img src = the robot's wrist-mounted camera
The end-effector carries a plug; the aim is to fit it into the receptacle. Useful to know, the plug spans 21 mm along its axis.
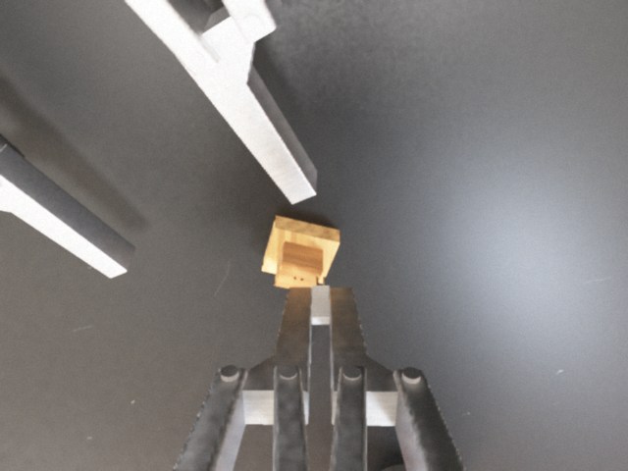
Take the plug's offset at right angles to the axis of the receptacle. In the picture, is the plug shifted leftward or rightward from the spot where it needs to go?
It's shifted rightward.
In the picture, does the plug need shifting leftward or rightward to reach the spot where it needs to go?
It needs shifting leftward.
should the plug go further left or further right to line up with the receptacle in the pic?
further left
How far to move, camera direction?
1 mm away from the camera.
